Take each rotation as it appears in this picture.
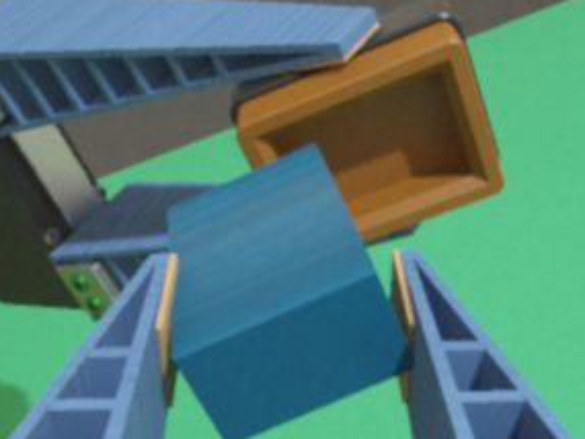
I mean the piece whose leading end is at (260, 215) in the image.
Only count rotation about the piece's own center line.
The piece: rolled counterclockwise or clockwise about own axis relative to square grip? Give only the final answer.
counterclockwise
